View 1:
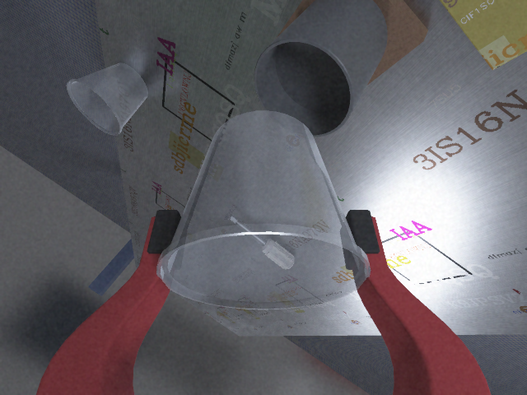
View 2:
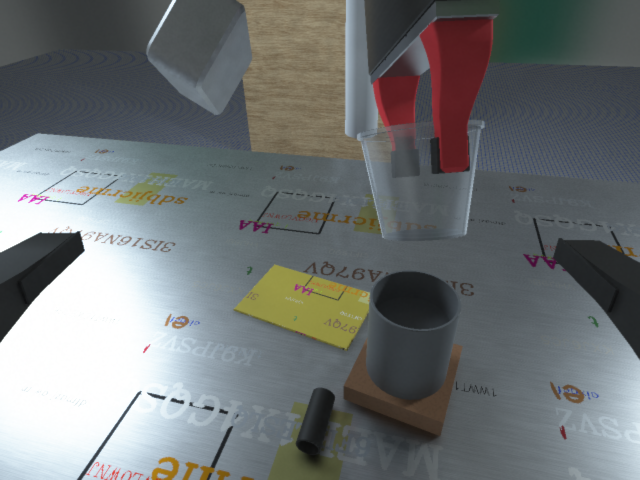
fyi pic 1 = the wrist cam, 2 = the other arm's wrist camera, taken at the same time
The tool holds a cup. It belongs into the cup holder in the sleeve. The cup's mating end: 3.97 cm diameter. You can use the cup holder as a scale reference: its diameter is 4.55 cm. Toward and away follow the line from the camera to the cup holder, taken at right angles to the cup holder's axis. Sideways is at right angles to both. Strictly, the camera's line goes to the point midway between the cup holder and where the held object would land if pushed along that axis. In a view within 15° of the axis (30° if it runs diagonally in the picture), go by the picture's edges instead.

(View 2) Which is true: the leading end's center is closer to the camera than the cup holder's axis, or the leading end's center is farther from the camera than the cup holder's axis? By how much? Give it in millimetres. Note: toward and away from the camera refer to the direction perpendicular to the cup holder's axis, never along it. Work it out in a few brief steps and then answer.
View 2: leading end at (423, 235), cup holder at (414, 297)
View 1: leading end at (263, 152), cup holder at (300, 94)
Let g be the gap along the axis, d the offset away from view 2's camera, and s the offset to the right in view 2
s ≈ 0.1 mm
In view 2 it looks 31.0 mm out along the axis: 0.74 g + 0.67 d = 31.0
In view 1 it looks 2.3 mm across the axis (right is positive): 1.0 d + 0.05 s = 2.3
Solving: g = 39.8 mm, d = 2.3 mm
Answer: Farther, 2.3 mm
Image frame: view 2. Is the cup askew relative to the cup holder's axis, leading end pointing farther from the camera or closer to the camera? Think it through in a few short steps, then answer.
If it were straight, the cup would be seen about 56° from end-on
It's seen about 83° from end-on
Its tail end leans 83 - 56 = 27° farther from the camera, so its leading end points closer to the camera
Answer: Closer
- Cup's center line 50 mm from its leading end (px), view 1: (263, 279)
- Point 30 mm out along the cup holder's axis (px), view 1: (270, 134)
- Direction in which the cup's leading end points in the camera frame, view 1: [0.00, -0.81, 0.58]
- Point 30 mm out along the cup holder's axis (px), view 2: (420, 253)
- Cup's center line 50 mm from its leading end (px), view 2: (418, 131)
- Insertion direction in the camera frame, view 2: [0.03, 0.82, 0.57]
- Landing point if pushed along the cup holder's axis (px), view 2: (415, 295)
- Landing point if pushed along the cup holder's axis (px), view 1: (304, 97)
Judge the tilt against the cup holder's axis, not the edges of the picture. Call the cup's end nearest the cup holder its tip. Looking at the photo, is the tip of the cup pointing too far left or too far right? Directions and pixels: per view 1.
It's pointing too far left.
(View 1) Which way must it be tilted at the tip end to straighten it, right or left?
right
